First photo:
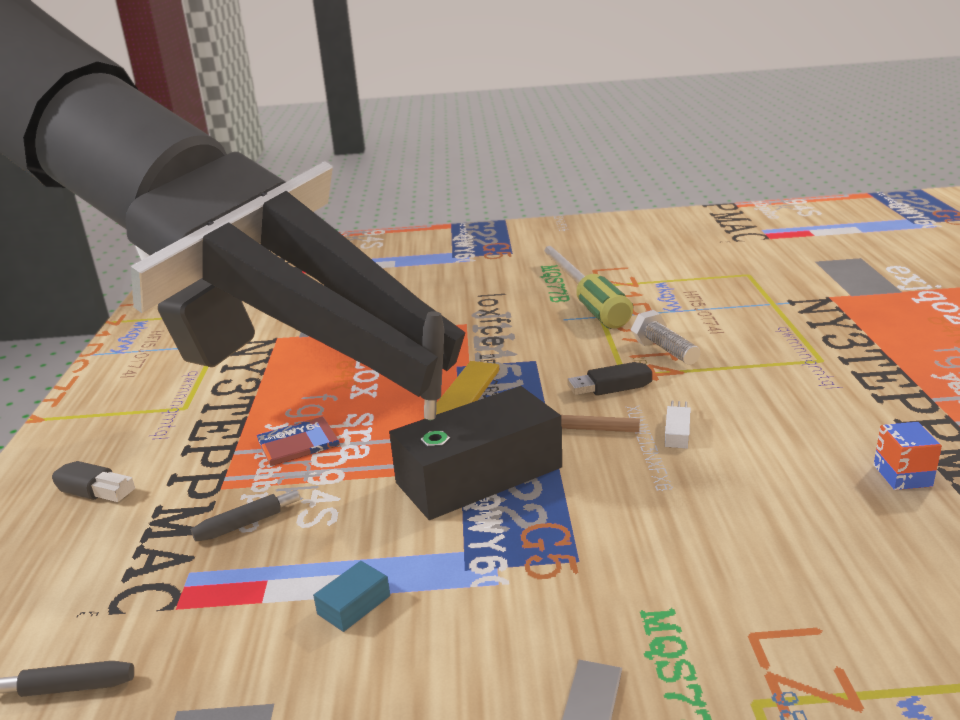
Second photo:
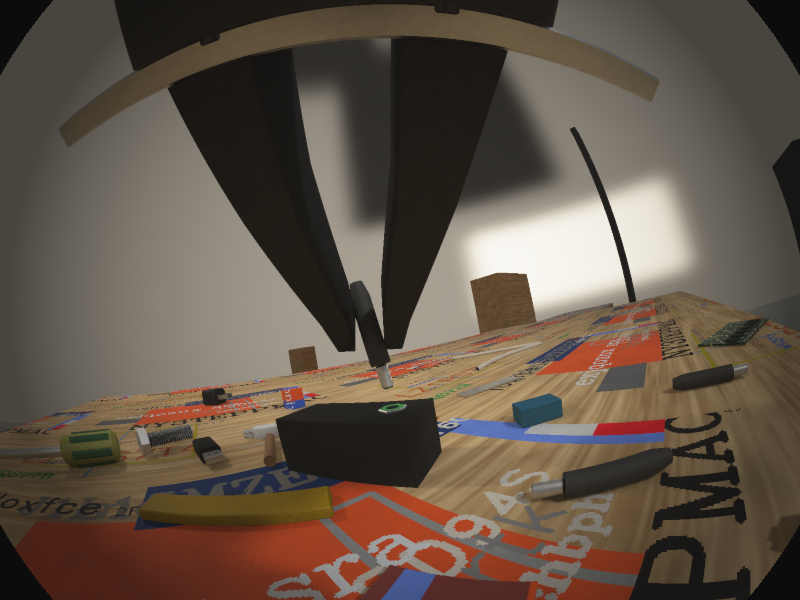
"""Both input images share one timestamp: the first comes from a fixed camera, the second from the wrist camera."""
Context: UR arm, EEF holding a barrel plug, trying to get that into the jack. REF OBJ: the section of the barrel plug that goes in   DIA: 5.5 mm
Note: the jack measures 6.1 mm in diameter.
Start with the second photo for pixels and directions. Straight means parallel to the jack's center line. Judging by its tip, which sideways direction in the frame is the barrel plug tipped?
Right
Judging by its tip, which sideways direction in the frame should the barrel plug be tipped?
Left
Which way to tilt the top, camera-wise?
Toward the camera.
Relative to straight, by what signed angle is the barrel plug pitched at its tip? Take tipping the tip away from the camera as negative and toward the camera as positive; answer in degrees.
+3°
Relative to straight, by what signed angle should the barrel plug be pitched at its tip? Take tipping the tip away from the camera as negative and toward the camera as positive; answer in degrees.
-3°
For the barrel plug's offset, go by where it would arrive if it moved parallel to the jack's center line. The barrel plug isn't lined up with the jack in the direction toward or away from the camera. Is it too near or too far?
Too near
